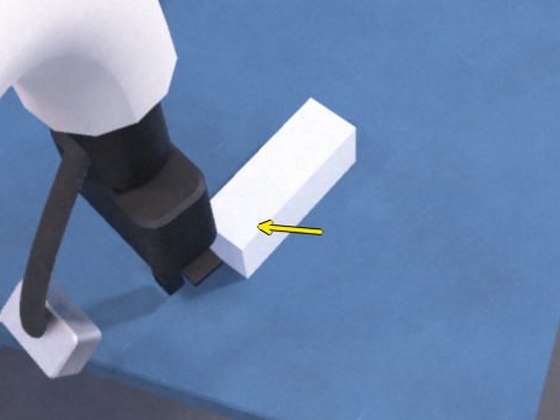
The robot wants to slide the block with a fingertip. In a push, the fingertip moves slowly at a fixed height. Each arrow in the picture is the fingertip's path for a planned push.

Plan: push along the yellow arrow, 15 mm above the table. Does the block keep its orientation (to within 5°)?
No.

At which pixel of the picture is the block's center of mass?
[279, 187]

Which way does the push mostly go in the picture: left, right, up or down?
left

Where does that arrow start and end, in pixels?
From [320, 231] to [260, 226]
